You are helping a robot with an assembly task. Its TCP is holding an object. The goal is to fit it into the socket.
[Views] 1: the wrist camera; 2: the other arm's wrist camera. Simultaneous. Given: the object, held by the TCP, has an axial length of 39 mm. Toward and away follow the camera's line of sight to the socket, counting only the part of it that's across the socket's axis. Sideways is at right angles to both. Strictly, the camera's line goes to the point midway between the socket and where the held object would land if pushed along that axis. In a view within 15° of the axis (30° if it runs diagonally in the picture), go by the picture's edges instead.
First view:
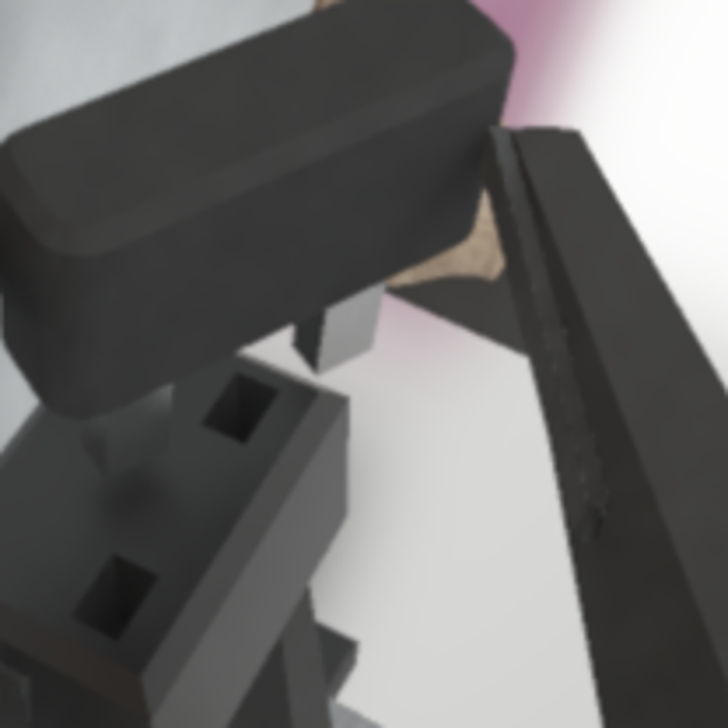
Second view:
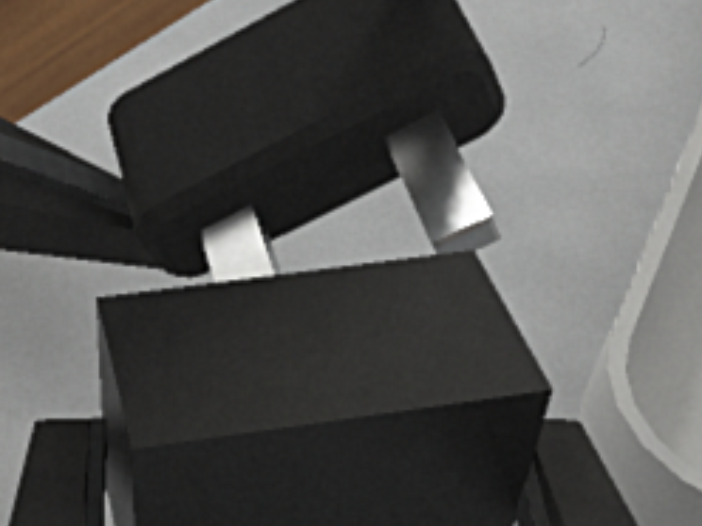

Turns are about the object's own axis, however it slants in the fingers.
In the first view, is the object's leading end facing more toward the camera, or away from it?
Away
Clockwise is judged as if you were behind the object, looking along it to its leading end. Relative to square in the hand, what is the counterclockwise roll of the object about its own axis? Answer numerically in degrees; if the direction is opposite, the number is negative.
29
